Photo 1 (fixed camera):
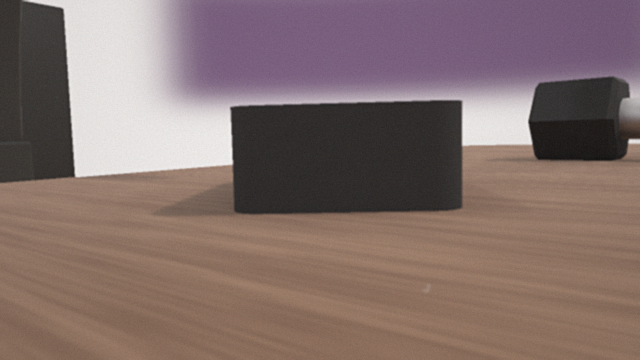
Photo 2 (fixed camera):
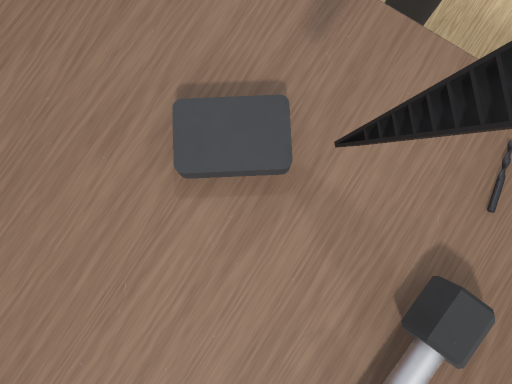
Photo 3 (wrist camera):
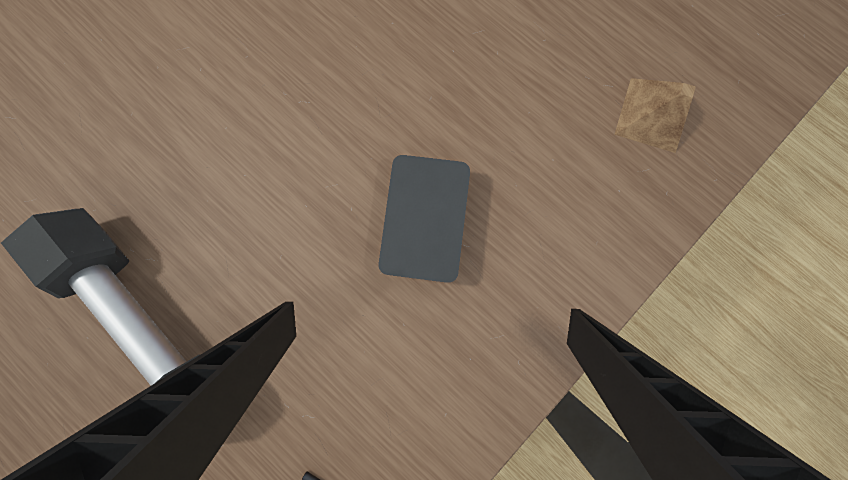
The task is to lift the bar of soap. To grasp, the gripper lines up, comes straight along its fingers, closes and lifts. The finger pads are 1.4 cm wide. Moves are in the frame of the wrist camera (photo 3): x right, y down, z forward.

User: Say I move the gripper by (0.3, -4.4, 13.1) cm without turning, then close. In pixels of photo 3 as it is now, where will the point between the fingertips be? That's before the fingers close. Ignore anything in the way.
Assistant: (431, 220)

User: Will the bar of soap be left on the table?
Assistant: No

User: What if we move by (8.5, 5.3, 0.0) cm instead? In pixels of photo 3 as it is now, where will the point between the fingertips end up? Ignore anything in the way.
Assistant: (667, 471)
